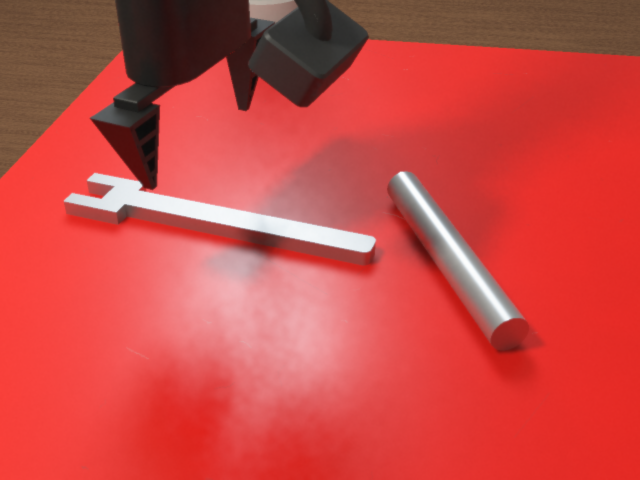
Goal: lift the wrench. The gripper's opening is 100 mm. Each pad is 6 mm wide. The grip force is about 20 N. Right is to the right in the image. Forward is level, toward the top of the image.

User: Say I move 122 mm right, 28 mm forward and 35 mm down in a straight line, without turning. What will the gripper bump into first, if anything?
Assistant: Nothing
